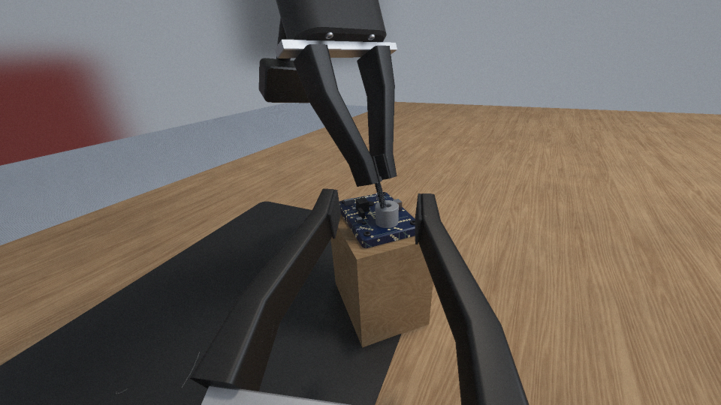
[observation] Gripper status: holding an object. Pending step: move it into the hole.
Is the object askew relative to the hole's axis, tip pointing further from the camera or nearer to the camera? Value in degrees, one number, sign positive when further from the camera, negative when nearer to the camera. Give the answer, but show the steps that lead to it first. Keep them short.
If it were straight, the object would be seen about 61° from end-on
It's seen about 80° from end-on
Its rear end leans 80 - 61 = 19° further from the camera, so its tip points nearer to the camera
So: -19

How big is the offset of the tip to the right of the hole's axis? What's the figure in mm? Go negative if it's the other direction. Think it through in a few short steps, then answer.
Tip at (383, 207), hole at (386, 205)
Gap along the axis ≈ 1.0 mm
Pushed straight in, it lands at (383, 209)
Its miss has a component of 3.0 px to the left
Scale that way ≈ 1.33 px/mm
Offset = 3.0 / 1.33 = 2.3 mm
So: -2.3

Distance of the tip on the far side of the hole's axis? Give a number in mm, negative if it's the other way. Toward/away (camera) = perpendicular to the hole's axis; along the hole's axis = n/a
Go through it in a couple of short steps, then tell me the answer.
Tip at (383, 207), hole at (386, 205)
Gap along the axis ≈ 1.0 mm
Pushed straight in, it lands at (383, 209)
Its miss has a component of 3.9 px nearer to the camera
Scale that way ≈ 0.63 px/mm
Offset = 3.9 / 0.63 = 6.2 mm
So: -6.2

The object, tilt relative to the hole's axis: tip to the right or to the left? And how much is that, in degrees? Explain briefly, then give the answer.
Tip at (383, 207)
10 mm back along its center line: (380, 195)
If it were straight, that would be at (383, 195)
The difference has a component of 3.3 px to the left
At about 1.37 px/mm, that's 3.3 / 1.37 = 2.4 mm
Its rear end leans asin(2.4 / 10) = 14° that way, so its tip points to the right
So: 14° right
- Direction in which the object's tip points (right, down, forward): [0.26, 0.96, 0.13]
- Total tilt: 23°
